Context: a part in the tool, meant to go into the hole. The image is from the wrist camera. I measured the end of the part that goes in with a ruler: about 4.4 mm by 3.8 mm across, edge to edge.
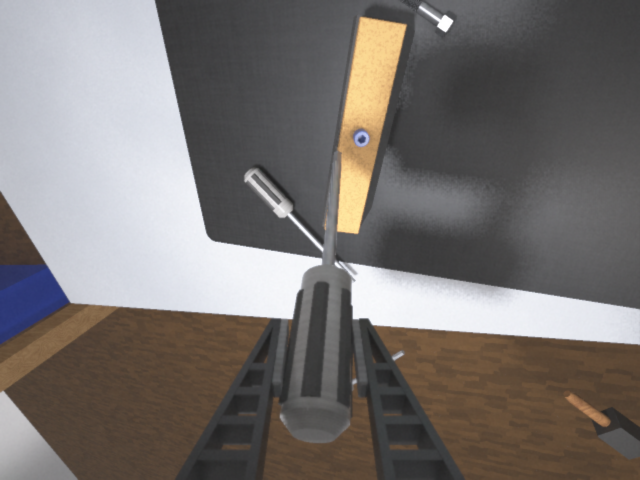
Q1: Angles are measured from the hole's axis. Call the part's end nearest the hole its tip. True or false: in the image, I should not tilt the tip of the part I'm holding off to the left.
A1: False

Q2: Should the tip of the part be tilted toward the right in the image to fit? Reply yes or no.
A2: no

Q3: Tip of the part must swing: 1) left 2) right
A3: 1

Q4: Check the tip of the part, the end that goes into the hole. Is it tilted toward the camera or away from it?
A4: Toward the camera

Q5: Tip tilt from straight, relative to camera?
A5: 9° toward the camera.

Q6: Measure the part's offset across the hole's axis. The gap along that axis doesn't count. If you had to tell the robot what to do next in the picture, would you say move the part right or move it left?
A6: I'd say move it right.

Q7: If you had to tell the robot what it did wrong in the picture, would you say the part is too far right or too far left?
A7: I'd say it's too far left.

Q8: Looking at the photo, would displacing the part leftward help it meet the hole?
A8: No
